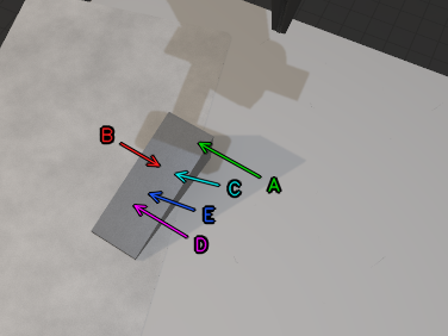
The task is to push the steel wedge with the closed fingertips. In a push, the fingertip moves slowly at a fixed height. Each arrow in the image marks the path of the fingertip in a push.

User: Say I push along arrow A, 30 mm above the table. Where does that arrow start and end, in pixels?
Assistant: From (259, 177) to (199, 143)

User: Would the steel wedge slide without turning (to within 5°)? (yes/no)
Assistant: no
